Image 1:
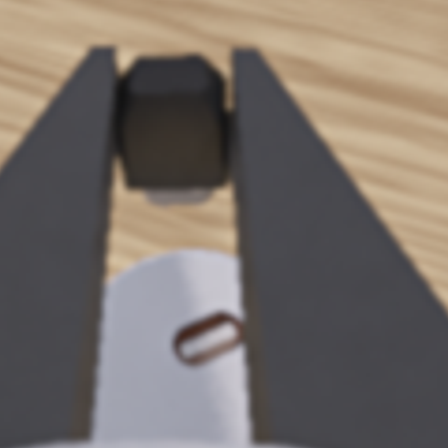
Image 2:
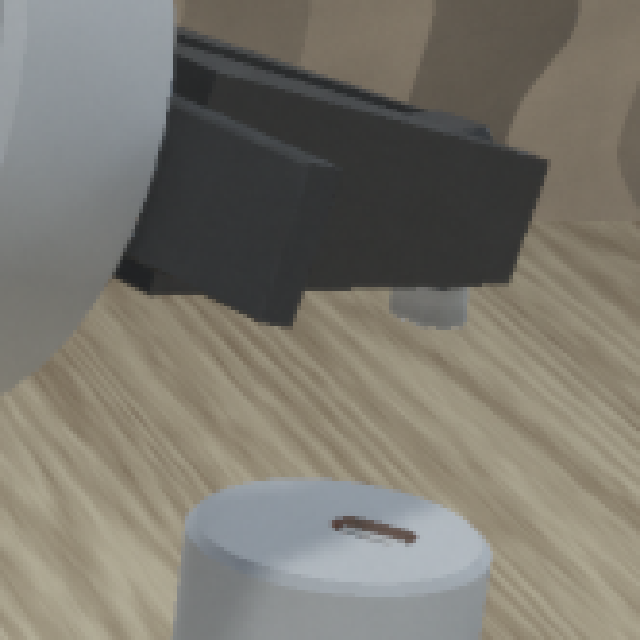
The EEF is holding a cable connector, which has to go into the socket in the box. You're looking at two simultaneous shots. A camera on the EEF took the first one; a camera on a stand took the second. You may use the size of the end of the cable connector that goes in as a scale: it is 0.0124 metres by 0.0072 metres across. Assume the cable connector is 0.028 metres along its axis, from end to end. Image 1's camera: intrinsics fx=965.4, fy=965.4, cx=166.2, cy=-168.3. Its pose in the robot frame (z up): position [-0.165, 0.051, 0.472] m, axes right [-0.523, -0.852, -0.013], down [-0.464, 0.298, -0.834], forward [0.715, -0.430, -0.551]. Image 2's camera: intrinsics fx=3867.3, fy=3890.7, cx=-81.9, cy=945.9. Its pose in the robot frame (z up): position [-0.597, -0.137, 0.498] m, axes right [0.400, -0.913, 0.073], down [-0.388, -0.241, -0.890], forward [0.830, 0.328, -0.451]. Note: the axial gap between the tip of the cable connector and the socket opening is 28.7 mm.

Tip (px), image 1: (178, 187)
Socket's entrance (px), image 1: (208, 338)
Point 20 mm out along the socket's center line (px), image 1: (209, 270)
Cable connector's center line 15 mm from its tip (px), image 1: (173, 129)
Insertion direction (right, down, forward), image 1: [0.01, 0.83, 0.55]
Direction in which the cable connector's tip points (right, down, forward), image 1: [0.06, 0.82, 0.57]
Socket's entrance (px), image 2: (373, 530)
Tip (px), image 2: (426, 318)
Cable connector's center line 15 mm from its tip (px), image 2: (436, 214)
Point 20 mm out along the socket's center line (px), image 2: (391, 396)
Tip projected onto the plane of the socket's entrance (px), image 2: (400, 510)
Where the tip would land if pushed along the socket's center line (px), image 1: (179, 287)

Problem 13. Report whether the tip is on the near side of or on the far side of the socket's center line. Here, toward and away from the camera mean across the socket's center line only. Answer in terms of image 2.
Far side

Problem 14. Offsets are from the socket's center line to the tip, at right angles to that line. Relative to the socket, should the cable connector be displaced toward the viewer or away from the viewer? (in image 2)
Toward the viewer

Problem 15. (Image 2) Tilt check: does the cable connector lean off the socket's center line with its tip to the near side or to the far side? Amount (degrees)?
1 deg to the near side

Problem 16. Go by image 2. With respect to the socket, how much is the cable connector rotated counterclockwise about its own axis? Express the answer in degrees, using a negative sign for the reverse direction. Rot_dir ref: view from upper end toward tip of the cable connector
-25
